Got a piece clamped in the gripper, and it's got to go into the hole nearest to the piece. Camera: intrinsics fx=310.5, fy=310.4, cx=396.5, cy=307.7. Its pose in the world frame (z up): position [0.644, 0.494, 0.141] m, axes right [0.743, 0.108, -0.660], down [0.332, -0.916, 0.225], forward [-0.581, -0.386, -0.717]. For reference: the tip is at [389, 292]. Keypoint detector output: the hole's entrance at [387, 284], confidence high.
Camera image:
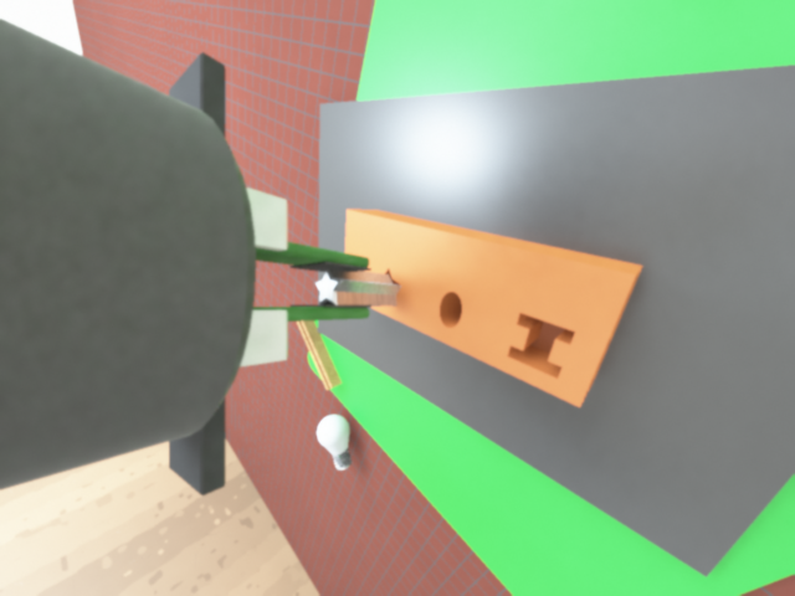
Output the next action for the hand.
Swing the piece's rear end 12° down in the image and 8° away from the camera, pivoting on its tip. Twist it 19° clockwise, as seen from its rear end. Shift the piece 4 mm up in the image and 3 mm away from the camera. Then push it straight in.

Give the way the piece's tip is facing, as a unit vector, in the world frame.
[-0.02, -0.25, -0.97]

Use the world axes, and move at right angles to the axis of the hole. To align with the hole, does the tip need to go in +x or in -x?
-x

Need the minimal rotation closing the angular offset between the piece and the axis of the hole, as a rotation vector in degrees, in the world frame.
[14, -1, 0]
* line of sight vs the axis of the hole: 45°
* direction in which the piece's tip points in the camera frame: [0.60, 0.00, 0.80]
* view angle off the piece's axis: 38°
